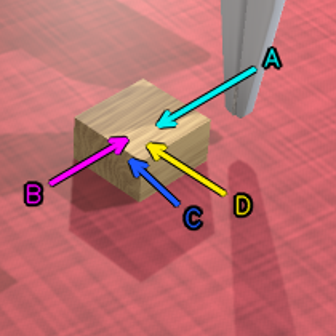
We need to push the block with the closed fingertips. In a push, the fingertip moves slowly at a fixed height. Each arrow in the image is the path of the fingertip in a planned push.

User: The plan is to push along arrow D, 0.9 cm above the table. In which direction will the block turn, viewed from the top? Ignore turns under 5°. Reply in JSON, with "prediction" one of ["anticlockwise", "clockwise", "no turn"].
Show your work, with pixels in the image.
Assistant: The push goes from (223, 193) to (149, 145).
In the image, it goes mostly left.
The center of mass is at (141, 139).
The push's line passes through the center of mass.
Pushing left, through the center of mass, slides it with almost no turn.
Answer: {"prediction": "no turn"}
